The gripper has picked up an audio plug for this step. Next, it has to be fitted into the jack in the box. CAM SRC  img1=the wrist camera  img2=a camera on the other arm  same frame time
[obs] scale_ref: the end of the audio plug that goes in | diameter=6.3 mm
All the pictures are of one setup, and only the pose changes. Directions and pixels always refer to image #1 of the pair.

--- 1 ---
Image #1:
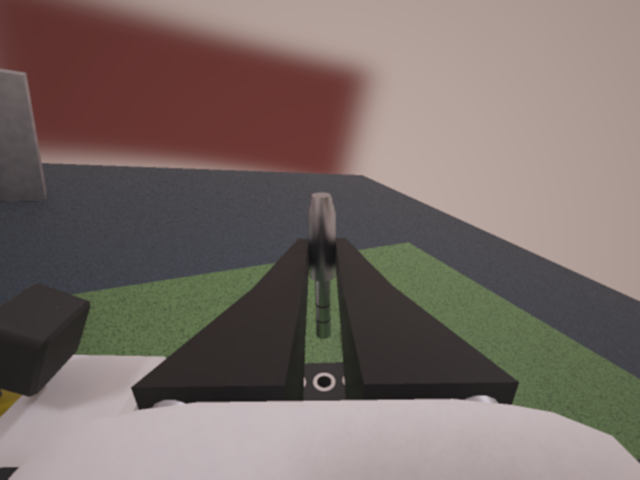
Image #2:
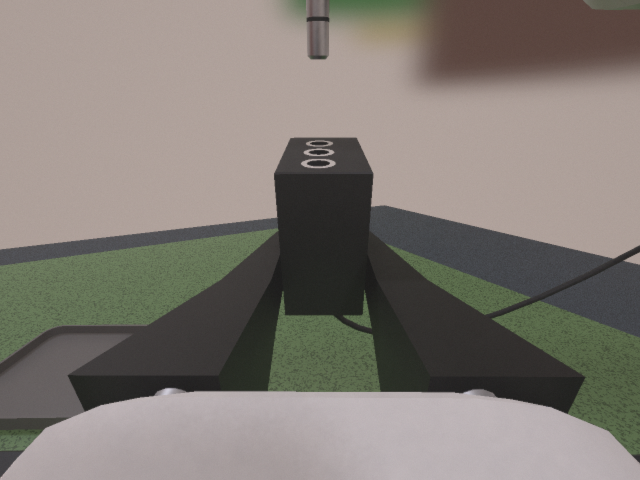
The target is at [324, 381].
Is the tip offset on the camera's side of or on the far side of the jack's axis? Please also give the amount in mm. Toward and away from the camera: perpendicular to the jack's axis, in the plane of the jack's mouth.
0.0 mm
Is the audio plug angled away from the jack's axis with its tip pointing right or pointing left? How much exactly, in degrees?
0°
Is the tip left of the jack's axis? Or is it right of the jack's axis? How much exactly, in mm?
0.0 mm
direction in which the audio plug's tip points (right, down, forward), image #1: [0.02, 0.92, 0.40]

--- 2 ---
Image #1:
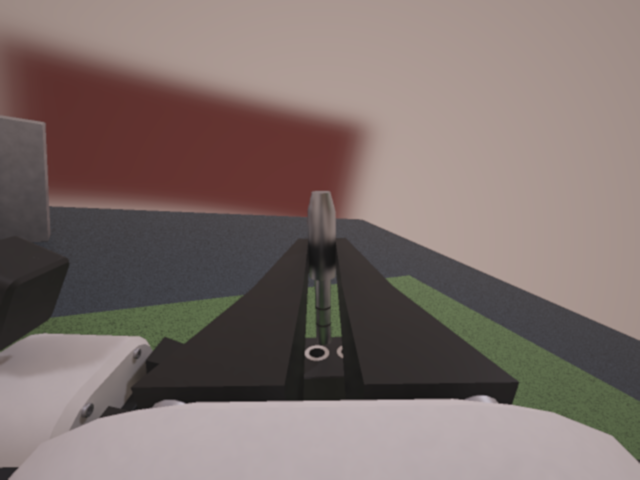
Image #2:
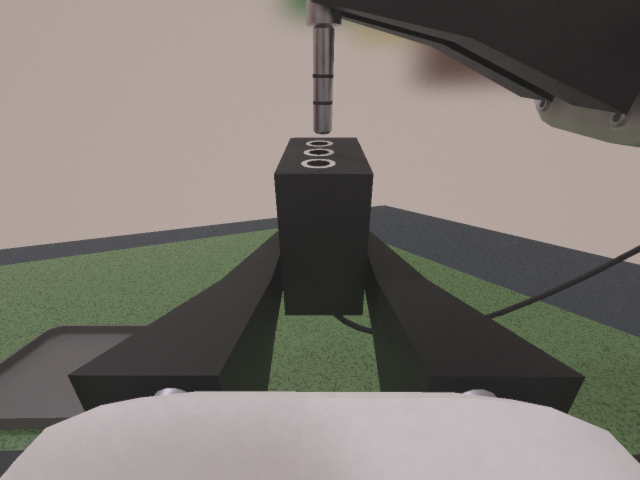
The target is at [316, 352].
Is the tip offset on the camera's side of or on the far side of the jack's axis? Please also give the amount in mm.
camera's side, 1.1 mm
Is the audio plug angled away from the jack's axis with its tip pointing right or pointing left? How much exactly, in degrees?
0°
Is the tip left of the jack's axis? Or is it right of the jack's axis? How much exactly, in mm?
right, 2.9 mm
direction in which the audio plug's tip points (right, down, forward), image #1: [0.02, 0.96, 0.28]

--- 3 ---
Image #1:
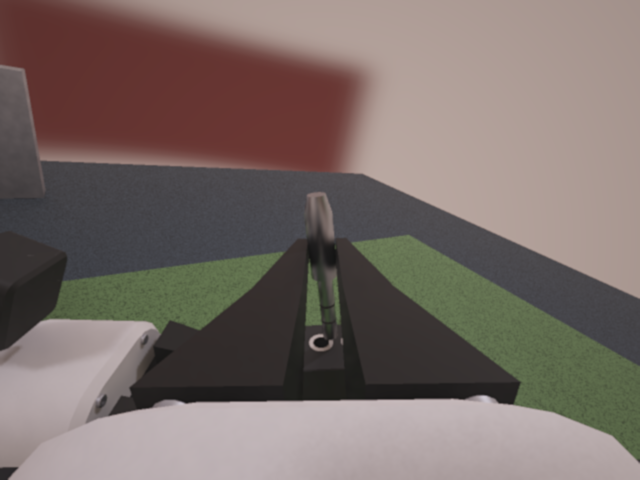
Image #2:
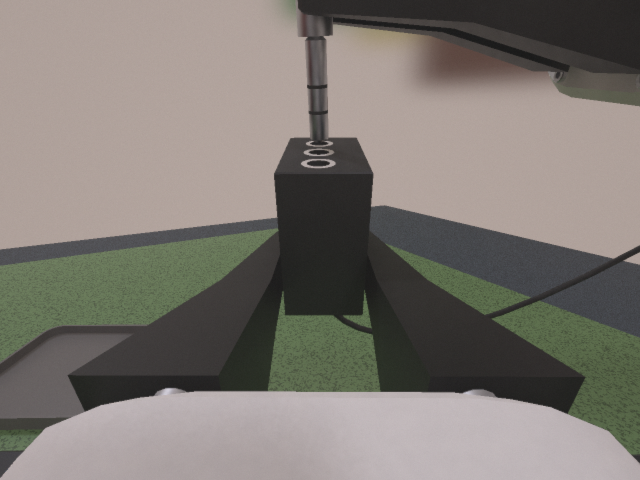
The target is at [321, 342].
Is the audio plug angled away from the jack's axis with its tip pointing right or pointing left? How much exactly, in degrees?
right, 4°
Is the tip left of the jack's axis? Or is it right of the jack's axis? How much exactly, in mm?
right, 4.1 mm
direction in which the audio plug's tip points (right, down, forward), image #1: [0.09, 0.92, 0.37]

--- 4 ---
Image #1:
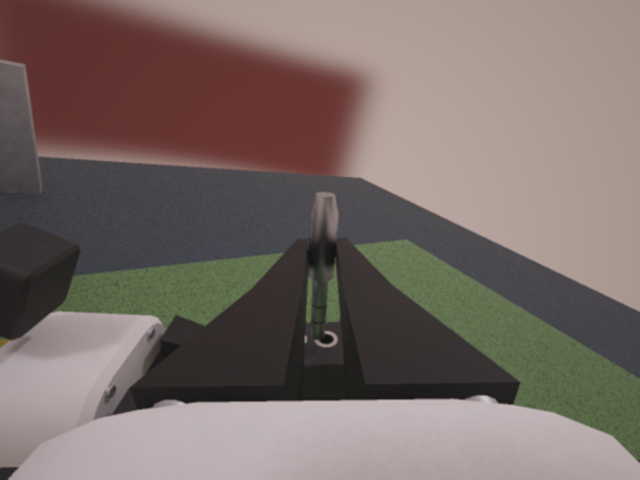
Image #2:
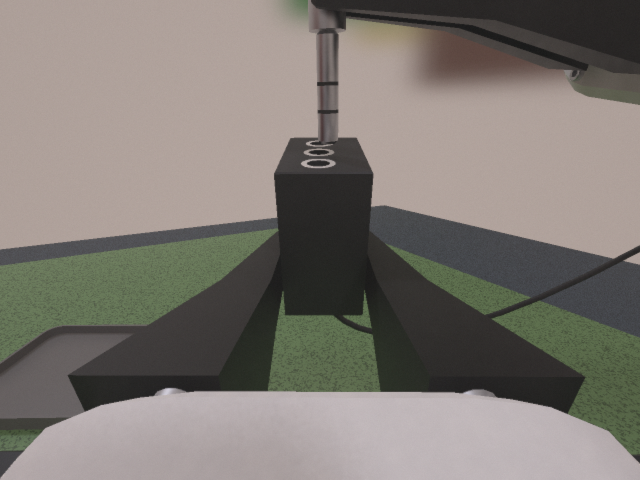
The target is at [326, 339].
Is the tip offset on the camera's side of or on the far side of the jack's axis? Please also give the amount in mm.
camera's side, 3.2 mm
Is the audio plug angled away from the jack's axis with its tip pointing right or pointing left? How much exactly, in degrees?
left, 2°
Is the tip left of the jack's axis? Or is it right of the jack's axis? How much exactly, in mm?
left, 3.8 mm
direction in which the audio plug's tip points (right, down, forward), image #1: [-0.05, 0.92, 0.38]

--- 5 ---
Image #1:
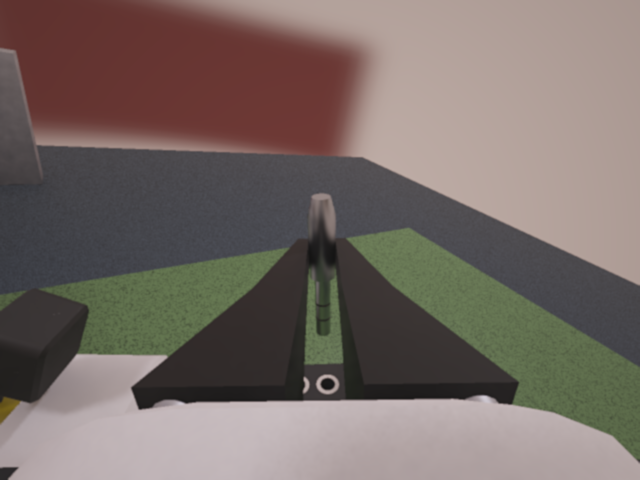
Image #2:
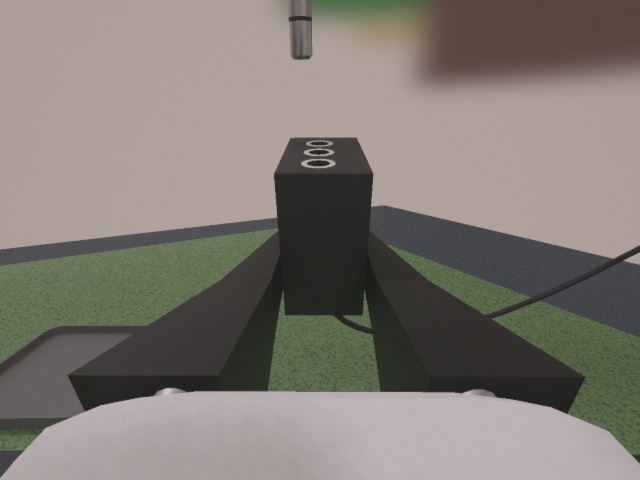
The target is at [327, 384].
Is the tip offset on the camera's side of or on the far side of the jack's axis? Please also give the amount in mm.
far side, 4.7 mm
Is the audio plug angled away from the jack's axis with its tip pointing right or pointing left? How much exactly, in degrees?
0°
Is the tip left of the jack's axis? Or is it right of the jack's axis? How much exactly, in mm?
left, 1.6 mm
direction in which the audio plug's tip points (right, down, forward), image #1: [0.02, 0.89, 0.45]
